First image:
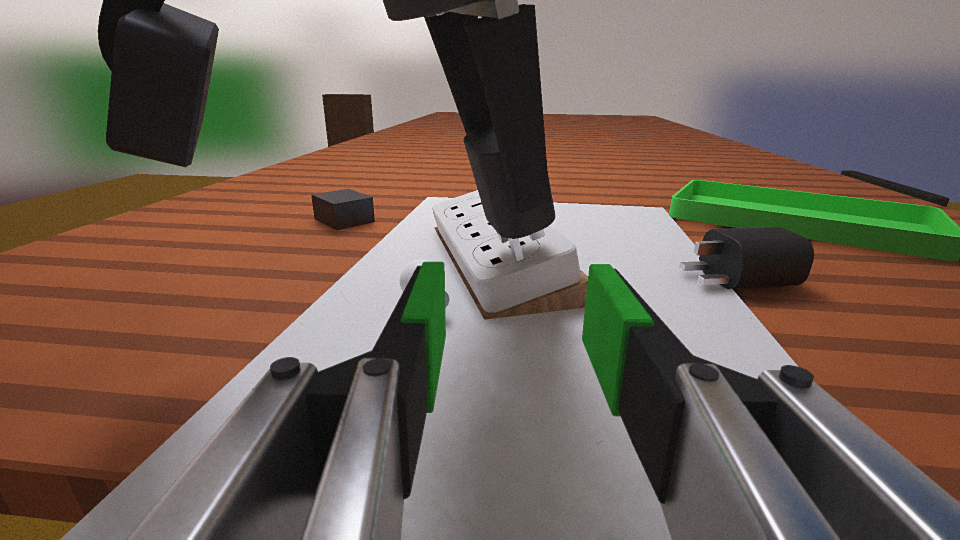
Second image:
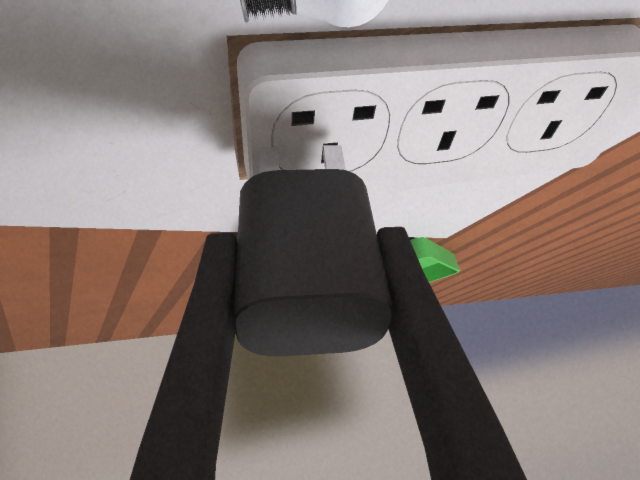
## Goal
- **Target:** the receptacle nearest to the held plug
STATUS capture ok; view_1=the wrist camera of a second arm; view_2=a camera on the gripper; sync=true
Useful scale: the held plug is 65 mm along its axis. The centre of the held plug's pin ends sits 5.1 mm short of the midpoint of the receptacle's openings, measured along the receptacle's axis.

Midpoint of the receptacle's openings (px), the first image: (505, 249)
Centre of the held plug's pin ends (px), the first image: (525, 242)
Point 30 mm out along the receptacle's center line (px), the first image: (493, 202)
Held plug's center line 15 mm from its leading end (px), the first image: (520, 220)
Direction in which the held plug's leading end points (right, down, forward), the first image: [0.25, 0.78, 0.58]
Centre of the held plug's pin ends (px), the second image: (300, 170)
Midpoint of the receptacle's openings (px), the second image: (331, 137)
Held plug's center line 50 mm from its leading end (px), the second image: (310, 282)
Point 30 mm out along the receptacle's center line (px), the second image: (354, 197)
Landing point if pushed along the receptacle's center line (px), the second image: (298, 161)
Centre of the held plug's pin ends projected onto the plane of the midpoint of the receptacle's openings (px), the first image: (527, 250)
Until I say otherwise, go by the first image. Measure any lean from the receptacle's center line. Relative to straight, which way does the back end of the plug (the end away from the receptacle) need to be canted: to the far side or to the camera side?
Far side
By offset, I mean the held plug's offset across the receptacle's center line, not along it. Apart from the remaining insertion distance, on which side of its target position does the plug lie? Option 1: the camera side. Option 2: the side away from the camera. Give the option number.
1
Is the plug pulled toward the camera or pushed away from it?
pulled
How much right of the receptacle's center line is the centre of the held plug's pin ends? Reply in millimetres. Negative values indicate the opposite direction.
+12.4
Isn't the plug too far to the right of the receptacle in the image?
Yes
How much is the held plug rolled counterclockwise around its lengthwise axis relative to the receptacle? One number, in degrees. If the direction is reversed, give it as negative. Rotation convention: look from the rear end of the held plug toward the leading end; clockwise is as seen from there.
+2
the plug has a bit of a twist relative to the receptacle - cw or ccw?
ccw
